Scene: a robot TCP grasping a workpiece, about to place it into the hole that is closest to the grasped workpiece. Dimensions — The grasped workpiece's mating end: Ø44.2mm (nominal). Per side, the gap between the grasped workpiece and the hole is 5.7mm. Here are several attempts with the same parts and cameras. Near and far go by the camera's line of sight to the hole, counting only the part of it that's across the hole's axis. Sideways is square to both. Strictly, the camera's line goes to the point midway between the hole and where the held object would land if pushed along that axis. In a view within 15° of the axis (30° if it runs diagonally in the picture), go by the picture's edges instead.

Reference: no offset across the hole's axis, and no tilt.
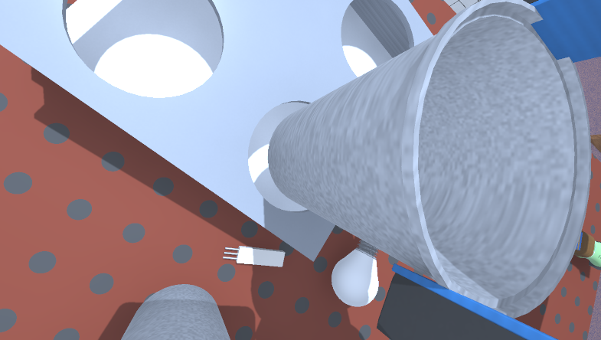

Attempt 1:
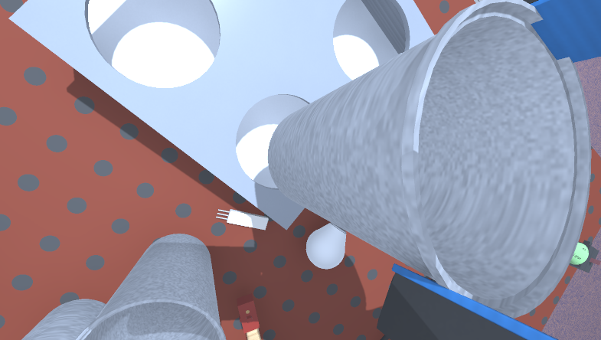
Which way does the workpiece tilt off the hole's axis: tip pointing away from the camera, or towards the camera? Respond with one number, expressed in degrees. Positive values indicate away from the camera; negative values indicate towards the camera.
-1.0
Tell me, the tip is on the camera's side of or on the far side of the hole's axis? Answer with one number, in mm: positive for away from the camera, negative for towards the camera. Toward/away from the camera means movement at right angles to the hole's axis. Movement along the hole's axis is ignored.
3
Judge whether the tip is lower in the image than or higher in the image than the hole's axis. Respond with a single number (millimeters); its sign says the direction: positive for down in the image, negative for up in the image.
1
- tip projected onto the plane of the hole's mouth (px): x=288, y=146
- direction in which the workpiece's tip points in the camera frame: [-0.42, 0.00, 0.91]
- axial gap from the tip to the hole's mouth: 34 mm
